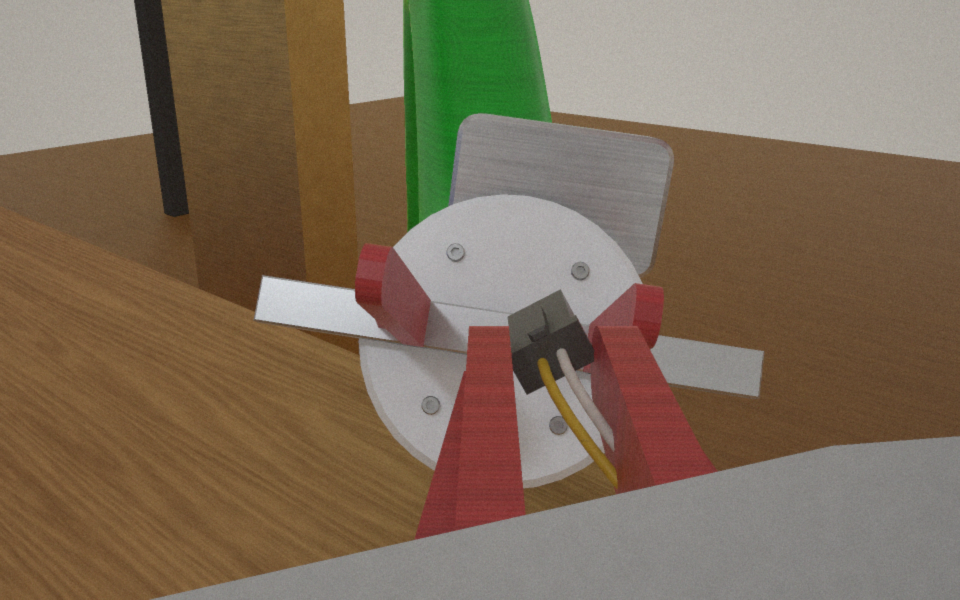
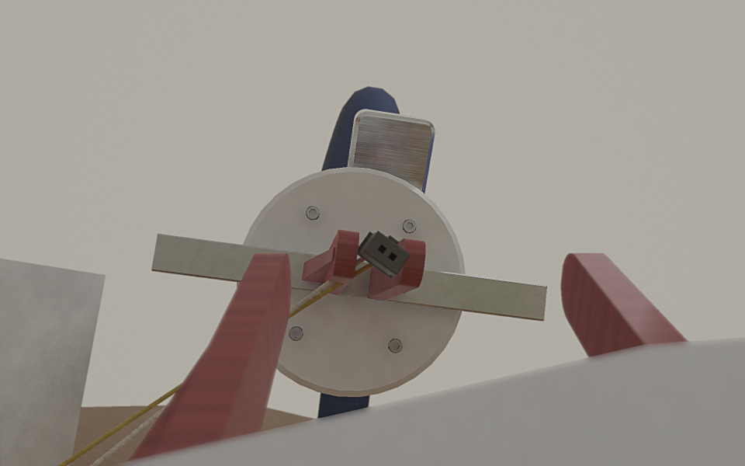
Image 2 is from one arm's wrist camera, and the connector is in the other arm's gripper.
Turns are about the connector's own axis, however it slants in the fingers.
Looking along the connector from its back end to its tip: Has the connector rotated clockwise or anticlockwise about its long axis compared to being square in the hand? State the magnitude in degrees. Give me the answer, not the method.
28° anticlockwise
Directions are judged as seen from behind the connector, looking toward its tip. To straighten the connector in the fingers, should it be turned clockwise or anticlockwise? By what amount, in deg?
28° clockwise
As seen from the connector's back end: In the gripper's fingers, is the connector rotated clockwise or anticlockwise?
anticlockwise
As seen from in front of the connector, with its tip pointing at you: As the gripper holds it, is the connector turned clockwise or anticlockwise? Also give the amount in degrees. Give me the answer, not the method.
28° clockwise
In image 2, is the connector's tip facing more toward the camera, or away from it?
toward
